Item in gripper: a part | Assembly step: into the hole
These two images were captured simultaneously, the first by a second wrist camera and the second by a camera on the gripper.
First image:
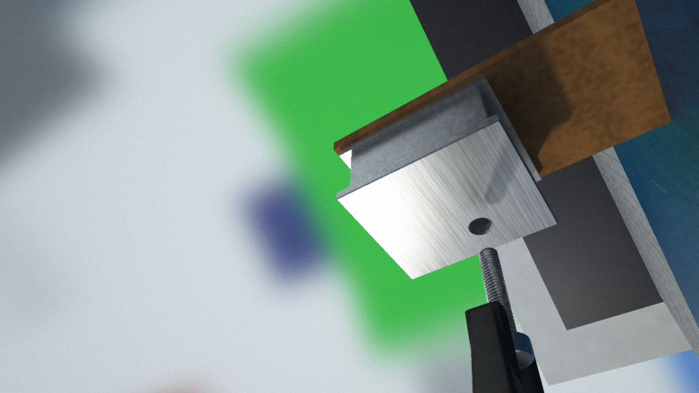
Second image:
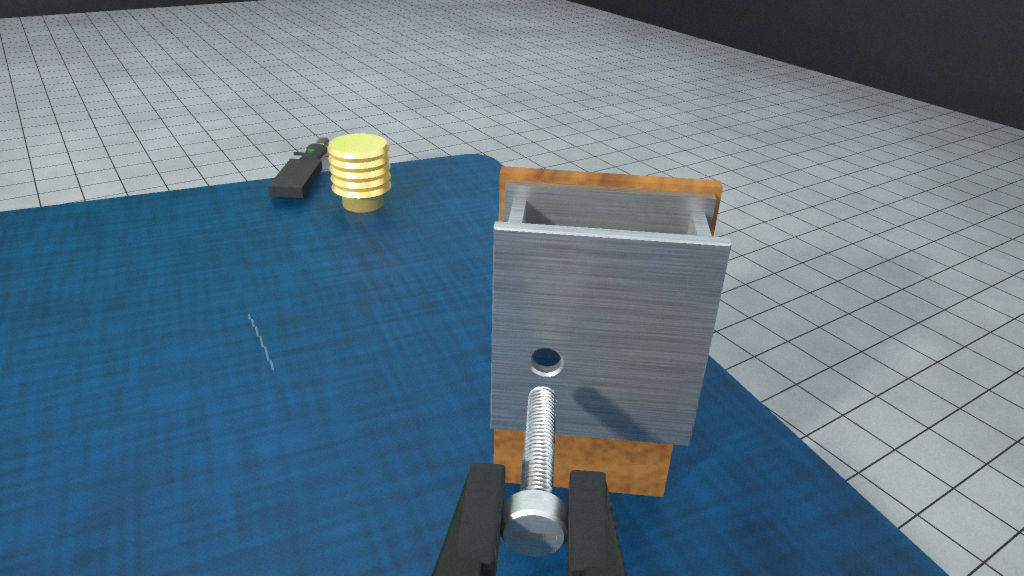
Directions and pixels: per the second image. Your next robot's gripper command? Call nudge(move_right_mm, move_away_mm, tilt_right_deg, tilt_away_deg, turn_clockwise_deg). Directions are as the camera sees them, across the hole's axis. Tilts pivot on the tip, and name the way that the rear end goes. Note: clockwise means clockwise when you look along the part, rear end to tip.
nudge(0.0, -0.3, -1, 0, 0)
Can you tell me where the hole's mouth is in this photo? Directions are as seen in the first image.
[480, 226]
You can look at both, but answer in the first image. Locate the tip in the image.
[487, 253]
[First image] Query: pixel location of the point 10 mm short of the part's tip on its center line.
[493, 279]
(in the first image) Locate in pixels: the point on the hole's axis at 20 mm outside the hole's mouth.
[491, 275]
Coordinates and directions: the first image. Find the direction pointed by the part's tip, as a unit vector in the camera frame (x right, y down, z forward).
[0.04, -0.66, 0.75]
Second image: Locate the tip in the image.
[542, 396]
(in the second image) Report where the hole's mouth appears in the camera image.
[545, 362]
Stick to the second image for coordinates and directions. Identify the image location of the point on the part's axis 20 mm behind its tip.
[538, 465]
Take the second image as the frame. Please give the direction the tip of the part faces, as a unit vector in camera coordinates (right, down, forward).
[0.07, -0.52, 0.85]
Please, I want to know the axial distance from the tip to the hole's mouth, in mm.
12
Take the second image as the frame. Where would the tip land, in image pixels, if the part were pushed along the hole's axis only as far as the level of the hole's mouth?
[545, 363]
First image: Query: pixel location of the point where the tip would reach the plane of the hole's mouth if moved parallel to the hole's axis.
[481, 226]
